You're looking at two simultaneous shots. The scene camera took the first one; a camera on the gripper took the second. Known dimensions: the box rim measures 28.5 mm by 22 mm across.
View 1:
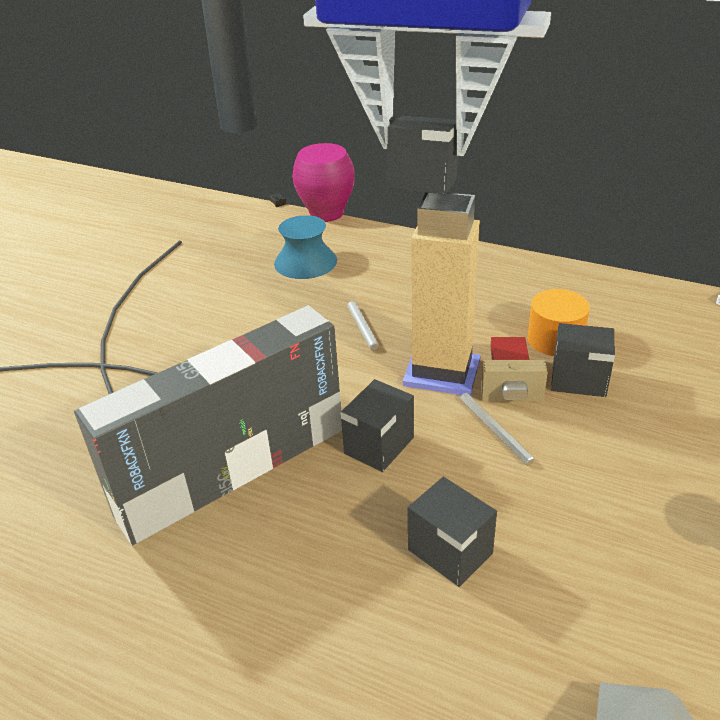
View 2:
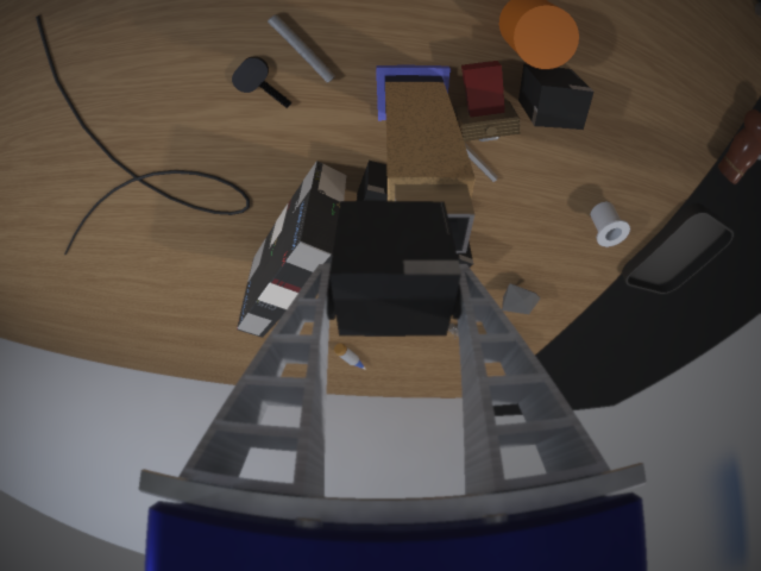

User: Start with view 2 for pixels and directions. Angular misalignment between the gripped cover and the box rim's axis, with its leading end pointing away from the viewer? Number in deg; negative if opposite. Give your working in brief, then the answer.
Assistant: Leading end at (391, 233)
30 mm back along its center line: (394, 297)
If it were straight, that would be at (393, 306)
The difference has a component of 8.2 px toward the viewer
At about 1.78 px/mm, that's 8.2 / 1.78 = 4.6 mm
Its back end leans asin(4.6 / 30) = 9° that way, so its leading end points away from the viewer
Answer: 9
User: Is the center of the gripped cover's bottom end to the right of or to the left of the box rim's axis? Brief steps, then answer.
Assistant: Leading end at (391, 233), box rim at (433, 234)
Gap along the axis ≈ 5.7 mm
Pushed straight on, it lands at (391, 221)
Its miss has a component of 40.9 px to the left
Scale that way ≈ 2.7 px/mm
Offset = 40.9 / 2.7 = 15.1 mm
Answer: Left
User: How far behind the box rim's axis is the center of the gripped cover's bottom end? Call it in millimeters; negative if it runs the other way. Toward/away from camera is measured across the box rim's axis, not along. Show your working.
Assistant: View 2: leading end at (391, 233), box rim at (433, 234)
View 1: leading end at (421, 184), box rim at (446, 201)
Let g be the gap along the axis, d the offset away from view 2's camera, and s the offset to the right in view 2
s ≈ -15.2 mm
In view 2 it looks -2.5 mm out along the axis: 0.74 g + 0.67 d + 0.05 s = -2.5
In view 1 it looks 9.8 mm out along the axis: 0.89 g - 0.46 d - 0.04 s = 9.8
Solving: g = 5.7 mm, d = -8.9 mm
Answer: -8.9
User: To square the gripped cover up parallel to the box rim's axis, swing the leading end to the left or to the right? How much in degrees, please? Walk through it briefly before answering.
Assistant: Leading end at (391, 233)
30 mm back along its center line: (394, 297)
If it were straight, that would be at (393, 306)
The difference has a component of 1.8 px to the right
At about 3.35 px/mm, that's 1.8 / 3.35 = 0.5 mm
Its back end leans asin(0.5 / 30) = 1° that way, so its leading end points to the left
Answer: 1° right
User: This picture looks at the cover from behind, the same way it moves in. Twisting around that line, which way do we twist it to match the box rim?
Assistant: Counterclockwise.
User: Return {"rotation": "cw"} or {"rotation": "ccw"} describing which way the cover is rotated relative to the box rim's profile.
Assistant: {"rotation": "cw"}
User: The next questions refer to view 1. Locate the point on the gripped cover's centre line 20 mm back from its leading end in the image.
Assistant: (423, 149)
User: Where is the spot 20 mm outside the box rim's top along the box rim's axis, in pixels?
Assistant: (447, 168)
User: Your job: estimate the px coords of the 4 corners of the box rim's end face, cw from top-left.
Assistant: (426, 190), (475, 195), (468, 213), (417, 208)
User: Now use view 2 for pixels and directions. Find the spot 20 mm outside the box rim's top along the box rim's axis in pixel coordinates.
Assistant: (438, 277)
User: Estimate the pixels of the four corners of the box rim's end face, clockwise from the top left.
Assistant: (396, 214), (474, 214), (465, 253), (396, 253)
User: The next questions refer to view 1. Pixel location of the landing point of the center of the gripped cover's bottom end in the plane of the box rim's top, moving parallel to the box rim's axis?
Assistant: (421, 193)
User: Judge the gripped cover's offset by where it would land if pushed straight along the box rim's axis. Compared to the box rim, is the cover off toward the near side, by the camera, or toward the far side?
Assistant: Toward the far side, 10.5 mm.
